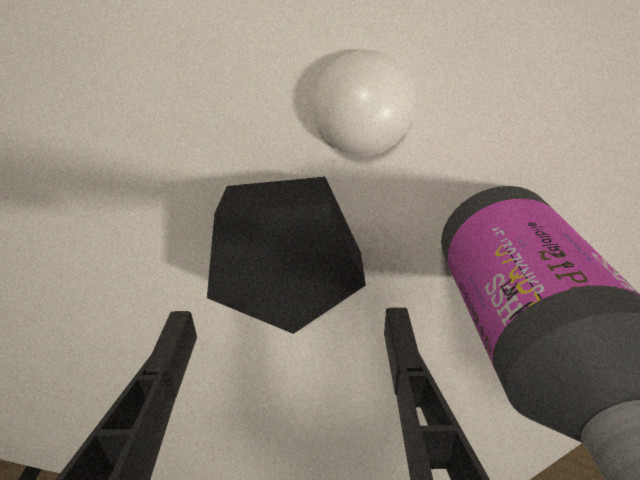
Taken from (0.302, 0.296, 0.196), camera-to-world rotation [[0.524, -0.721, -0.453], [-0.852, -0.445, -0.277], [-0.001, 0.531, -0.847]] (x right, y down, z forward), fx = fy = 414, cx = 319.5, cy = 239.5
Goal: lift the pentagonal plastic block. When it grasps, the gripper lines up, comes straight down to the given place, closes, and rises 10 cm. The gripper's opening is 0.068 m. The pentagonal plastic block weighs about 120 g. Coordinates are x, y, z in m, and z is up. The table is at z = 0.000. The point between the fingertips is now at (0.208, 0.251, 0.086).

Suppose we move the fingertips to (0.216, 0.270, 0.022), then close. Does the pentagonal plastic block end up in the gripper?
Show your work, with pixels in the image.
Open fingertips: (199, 201) and (344, 198)
Their height above the table: 0.022 m
Way in: clear.
The fingers overlap it by 0.008 m from their tips.
Width at the pads: 0.054 m
Once gripped, the pads press on it about 20° from head-on.
Weight: about 120 g
Center of mass: (283, 254), 0.034 m horizontally from the middle of where it's gripped
The pads can hold that.
Answer: Yes.

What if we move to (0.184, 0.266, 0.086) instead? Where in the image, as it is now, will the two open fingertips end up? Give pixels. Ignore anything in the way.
(132, 348) and (314, 345)

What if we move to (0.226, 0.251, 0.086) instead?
(215, 289) and (417, 286)

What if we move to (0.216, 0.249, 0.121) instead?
(181, 397) and (423, 393)

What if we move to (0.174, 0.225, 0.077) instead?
(226, 382) and (384, 380)

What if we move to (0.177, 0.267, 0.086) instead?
(125, 358) and (303, 356)

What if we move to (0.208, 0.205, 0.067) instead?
(307, 334) and (466, 332)

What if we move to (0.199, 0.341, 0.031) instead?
(20, 163) and (181, 159)

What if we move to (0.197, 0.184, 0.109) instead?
(337, 456) and (522, 453)
